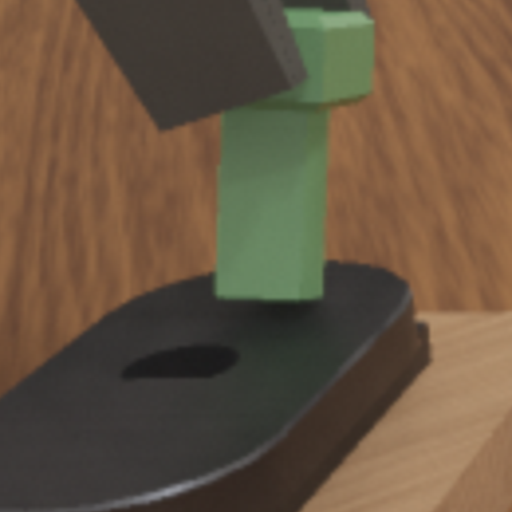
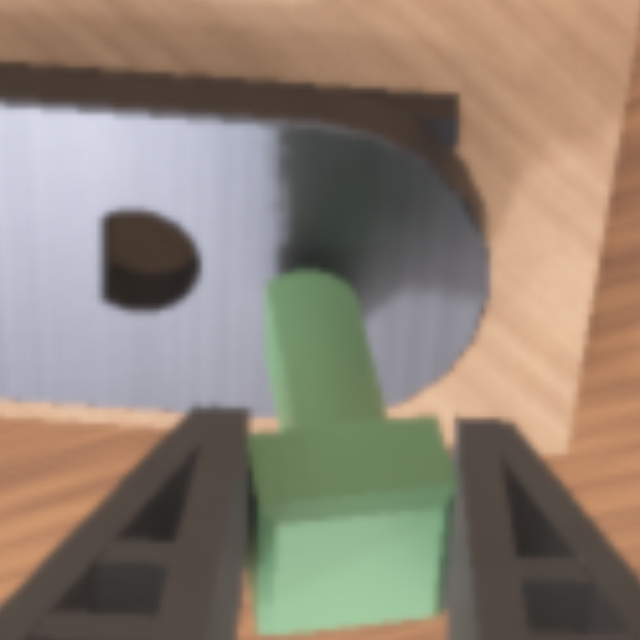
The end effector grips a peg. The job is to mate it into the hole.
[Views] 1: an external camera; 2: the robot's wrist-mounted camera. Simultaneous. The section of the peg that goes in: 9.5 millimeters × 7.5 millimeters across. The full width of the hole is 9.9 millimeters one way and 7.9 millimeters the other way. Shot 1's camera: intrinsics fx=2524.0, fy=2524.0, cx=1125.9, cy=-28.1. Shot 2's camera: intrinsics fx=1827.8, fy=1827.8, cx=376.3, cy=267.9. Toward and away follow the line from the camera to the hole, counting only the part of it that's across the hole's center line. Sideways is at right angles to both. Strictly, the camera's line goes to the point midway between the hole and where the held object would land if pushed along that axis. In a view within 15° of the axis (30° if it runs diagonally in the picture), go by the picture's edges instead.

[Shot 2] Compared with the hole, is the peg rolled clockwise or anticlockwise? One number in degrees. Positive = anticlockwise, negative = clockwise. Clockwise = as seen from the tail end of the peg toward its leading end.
1.6
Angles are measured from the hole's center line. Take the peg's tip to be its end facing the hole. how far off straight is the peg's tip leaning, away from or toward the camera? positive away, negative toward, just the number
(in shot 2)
-3.3°
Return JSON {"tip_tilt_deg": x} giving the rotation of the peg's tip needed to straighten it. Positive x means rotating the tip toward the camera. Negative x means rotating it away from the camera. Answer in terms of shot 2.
{"tip_tilt_deg": -3.3}
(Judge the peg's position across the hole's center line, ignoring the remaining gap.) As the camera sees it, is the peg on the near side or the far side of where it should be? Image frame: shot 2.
the far side
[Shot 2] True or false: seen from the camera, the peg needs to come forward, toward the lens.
True
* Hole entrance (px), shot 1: x=180, y=365
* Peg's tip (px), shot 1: x=268, y=296
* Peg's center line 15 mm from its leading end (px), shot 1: x=275, y=135
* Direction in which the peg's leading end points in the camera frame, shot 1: [-0.05, 1.00, 0.02]
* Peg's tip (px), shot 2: x=299, y=315
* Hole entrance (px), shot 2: x=137, y=261
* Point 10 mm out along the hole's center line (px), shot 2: x=120, y=339
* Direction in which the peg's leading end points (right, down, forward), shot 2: [-0.18, -0.64, 0.75]
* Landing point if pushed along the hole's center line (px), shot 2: x=300, y=303
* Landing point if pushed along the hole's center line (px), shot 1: x=270, y=312
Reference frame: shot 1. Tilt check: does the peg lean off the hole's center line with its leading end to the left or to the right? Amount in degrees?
Left, 9.3°
